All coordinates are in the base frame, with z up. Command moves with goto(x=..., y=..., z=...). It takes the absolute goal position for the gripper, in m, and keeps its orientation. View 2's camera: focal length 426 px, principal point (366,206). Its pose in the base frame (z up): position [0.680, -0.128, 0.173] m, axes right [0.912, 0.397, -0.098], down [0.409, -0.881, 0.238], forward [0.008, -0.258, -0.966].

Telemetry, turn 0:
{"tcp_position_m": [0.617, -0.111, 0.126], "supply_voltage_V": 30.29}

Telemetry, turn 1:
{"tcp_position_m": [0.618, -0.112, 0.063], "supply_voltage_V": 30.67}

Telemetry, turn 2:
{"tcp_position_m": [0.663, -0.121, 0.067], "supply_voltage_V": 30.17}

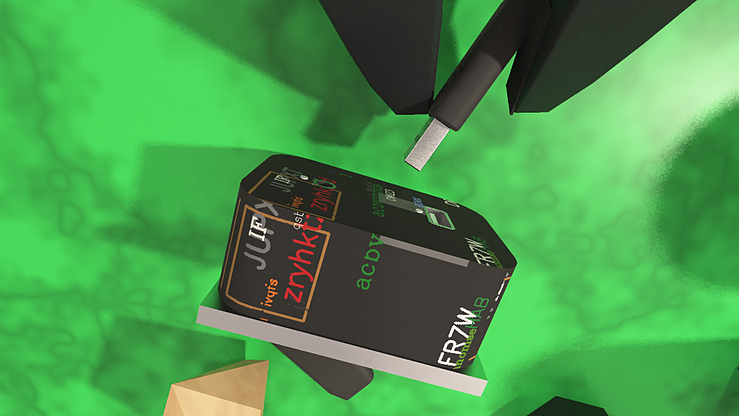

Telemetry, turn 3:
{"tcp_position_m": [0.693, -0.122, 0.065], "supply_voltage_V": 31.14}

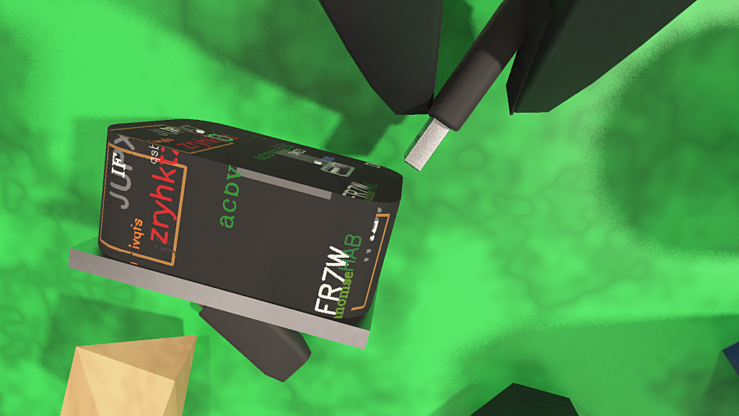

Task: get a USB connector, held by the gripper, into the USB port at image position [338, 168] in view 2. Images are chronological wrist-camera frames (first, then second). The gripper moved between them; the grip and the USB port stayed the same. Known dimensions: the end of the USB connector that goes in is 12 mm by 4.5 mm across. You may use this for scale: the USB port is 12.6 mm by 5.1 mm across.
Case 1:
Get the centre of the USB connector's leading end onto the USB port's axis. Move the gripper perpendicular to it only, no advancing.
goto(x=0.676, y=-0.125, z=0.066)
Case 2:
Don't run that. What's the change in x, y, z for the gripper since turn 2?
[0.030, -0.001, -0.002]
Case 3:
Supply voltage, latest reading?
31.14 V
